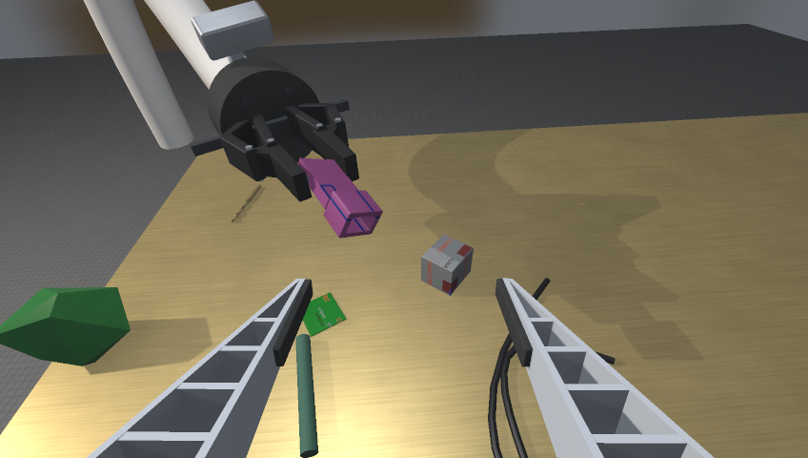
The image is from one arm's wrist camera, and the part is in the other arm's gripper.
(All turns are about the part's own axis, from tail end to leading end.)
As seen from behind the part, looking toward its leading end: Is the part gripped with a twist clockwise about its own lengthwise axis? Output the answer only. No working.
No
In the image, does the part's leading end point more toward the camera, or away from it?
Toward
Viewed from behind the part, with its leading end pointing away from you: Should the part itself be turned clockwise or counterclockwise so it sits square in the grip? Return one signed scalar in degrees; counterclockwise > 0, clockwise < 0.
-26
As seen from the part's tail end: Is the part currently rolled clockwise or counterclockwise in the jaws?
Counterclockwise
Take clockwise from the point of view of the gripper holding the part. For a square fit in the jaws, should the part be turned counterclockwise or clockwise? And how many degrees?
Clockwise, 26°
